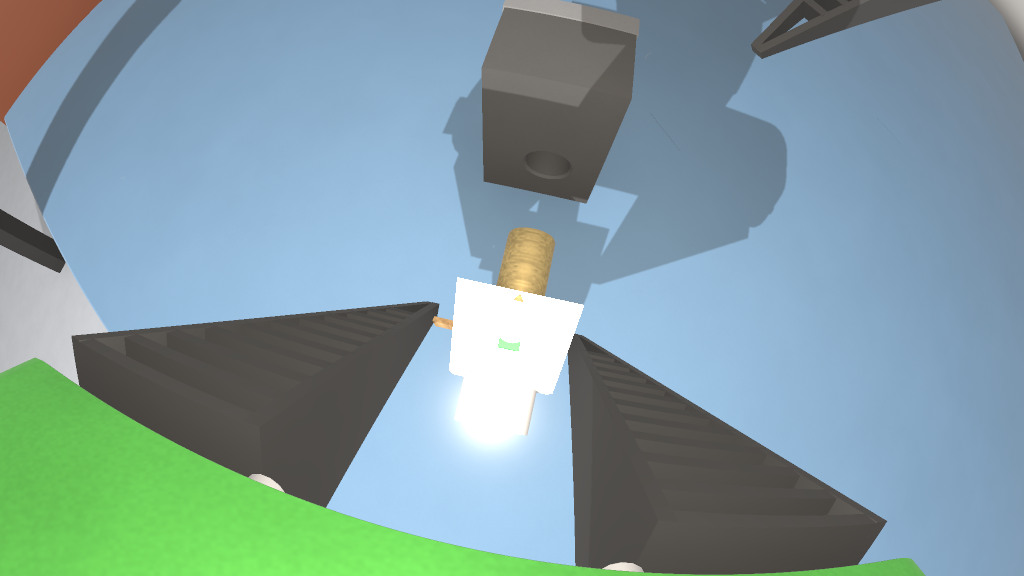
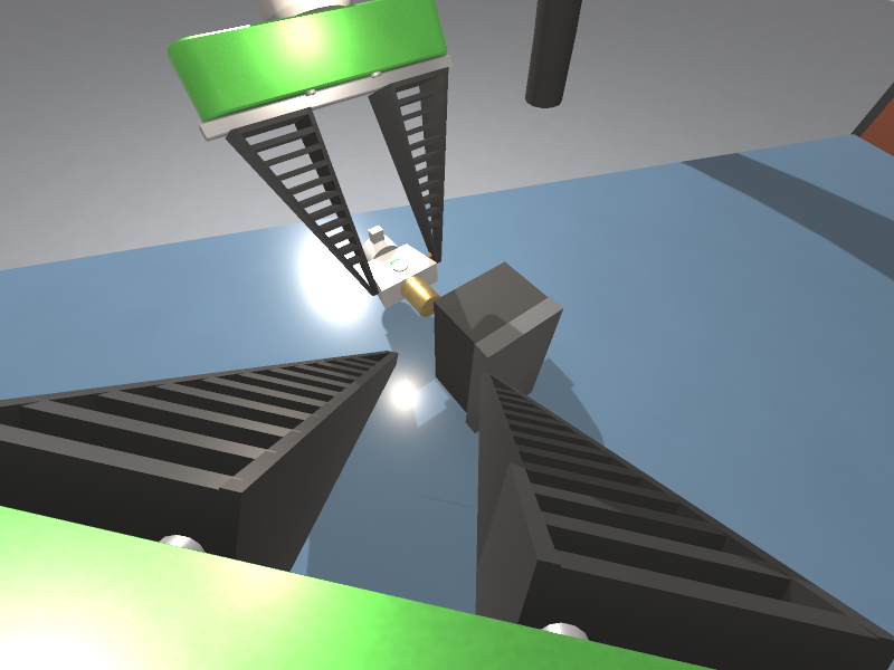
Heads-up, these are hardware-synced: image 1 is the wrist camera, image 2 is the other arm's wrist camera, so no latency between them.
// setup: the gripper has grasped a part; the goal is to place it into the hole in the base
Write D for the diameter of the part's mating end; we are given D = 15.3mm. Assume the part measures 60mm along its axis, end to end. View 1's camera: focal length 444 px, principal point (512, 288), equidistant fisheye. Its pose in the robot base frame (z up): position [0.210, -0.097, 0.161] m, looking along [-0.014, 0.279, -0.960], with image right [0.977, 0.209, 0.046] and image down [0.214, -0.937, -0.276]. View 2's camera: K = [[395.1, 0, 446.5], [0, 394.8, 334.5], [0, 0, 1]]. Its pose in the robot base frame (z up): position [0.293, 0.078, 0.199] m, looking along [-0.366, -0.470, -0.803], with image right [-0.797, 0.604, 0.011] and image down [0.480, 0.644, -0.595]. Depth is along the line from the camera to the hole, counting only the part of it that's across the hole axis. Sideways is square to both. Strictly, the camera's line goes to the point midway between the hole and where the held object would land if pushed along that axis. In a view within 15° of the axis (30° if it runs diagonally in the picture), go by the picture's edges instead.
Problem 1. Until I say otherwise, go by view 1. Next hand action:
It's lined up and straight, so push it straight in.
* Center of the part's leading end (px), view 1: (532, 237)
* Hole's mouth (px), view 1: (547, 165)
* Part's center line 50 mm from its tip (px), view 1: (498, 393)
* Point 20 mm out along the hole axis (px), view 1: (536, 216)
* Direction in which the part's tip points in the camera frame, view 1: [0.21, -0.94, 0.27]
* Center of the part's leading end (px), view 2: (431, 306)
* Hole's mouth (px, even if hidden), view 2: (462, 339)
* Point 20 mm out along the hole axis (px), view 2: (439, 315)
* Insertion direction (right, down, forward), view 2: [0.60, 0.64, -0.47]
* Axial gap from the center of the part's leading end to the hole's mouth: 28 mm
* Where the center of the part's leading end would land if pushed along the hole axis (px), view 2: (462, 339)
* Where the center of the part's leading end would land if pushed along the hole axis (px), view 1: (547, 165)
